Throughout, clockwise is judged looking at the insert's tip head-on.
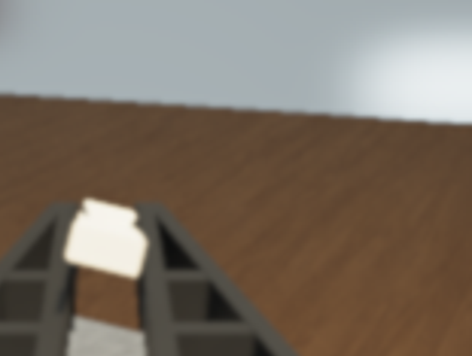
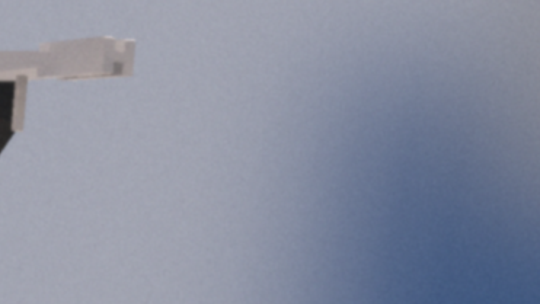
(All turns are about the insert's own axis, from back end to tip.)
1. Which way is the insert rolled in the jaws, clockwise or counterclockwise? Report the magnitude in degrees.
14° counterclockwise
